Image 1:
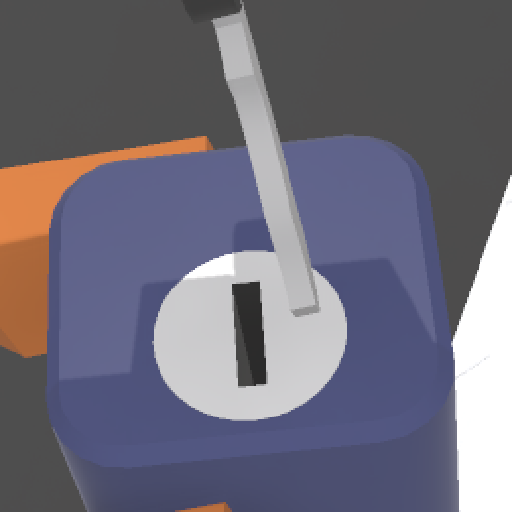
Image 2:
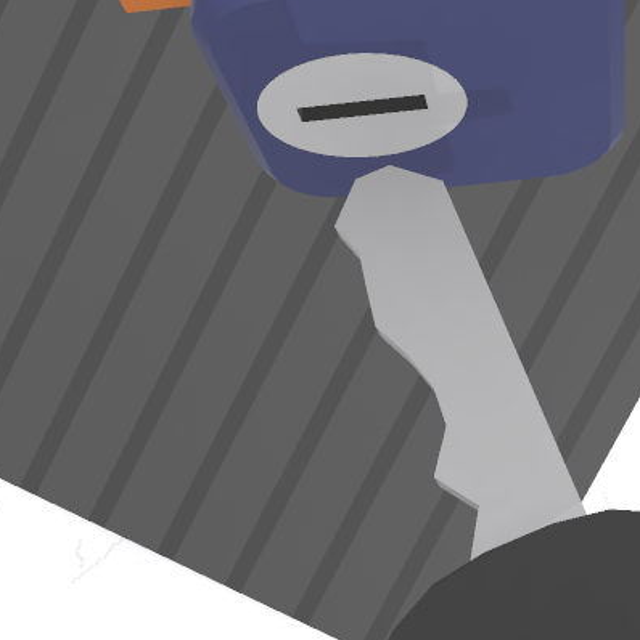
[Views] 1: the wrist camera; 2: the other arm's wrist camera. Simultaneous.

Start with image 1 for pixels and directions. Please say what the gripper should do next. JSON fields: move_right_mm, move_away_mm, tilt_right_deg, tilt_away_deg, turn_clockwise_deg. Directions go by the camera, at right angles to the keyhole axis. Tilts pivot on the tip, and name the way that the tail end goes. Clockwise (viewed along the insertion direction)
{"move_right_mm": -4.6, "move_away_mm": 0.3, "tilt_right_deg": 4, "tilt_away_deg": -18, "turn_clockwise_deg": 4}
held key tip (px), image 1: (306, 303)
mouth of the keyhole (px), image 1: (249, 333)
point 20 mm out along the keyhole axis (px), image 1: (217, 180)
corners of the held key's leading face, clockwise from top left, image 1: (292, 294), (316, 289), (320, 312), (295, 317)
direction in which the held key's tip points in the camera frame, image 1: [0.23, 0.81, 0.54]
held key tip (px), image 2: (375, 178)
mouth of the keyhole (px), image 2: (362, 108)
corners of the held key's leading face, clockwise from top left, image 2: (355, 179), (389, 165), (395, 177), (362, 191)
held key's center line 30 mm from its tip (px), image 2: (527, 560)
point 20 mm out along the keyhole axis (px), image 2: (372, 379)
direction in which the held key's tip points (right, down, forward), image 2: [-0.33, -0.77, 0.55]
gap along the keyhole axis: 3.3 mm
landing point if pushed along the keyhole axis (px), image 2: (374, 138)
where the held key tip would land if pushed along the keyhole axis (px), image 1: (309, 326)
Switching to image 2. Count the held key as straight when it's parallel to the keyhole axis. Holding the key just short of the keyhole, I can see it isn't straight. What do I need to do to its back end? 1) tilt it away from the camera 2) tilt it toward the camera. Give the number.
1
